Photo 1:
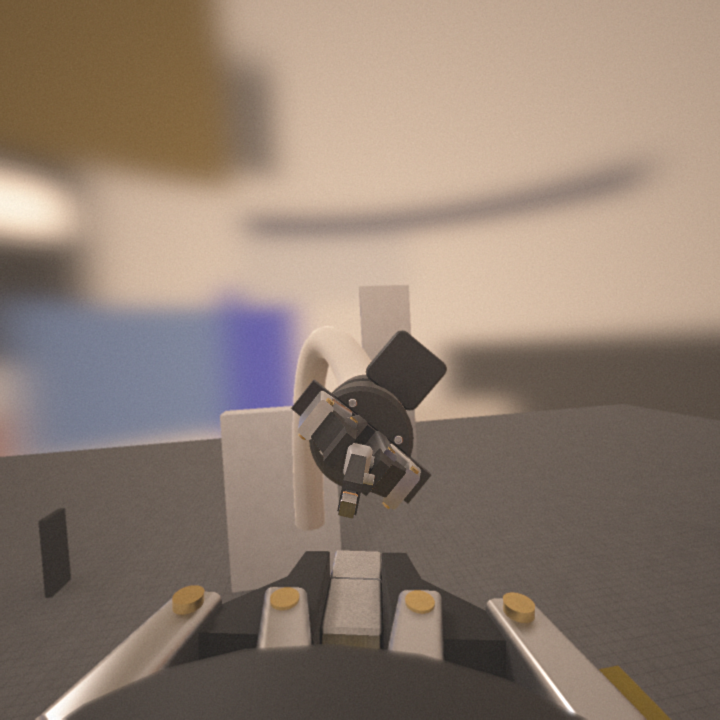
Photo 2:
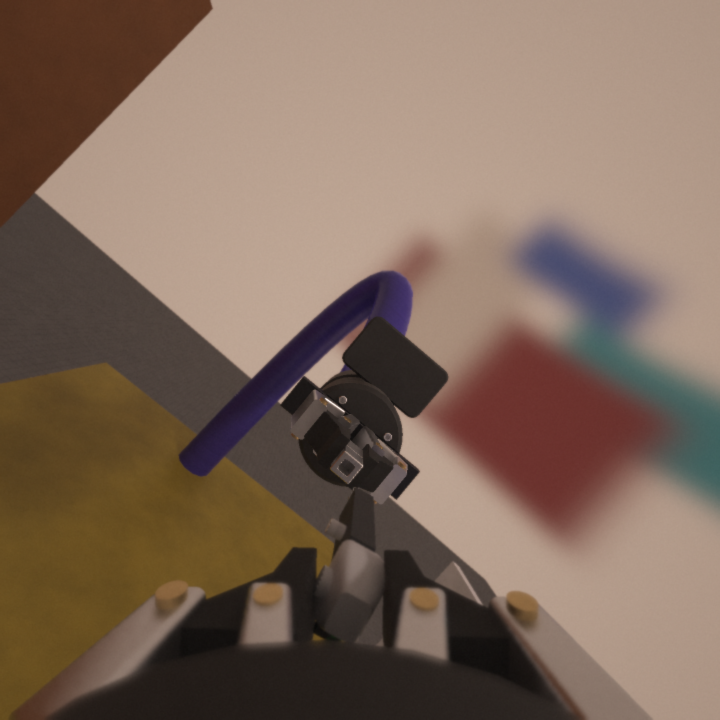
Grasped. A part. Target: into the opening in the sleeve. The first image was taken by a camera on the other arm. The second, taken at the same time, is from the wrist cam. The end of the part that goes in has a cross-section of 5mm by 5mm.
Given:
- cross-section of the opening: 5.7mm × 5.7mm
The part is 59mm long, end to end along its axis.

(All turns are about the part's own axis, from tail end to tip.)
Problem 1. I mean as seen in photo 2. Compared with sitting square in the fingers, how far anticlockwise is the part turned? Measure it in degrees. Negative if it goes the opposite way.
-27.3
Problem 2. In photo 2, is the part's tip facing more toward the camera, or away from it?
Away
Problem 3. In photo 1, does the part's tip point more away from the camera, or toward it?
Toward
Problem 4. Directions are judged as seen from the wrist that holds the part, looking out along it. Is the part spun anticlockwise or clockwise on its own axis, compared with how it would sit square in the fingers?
Clockwise
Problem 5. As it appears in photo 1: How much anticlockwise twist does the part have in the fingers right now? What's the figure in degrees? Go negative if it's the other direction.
27.3
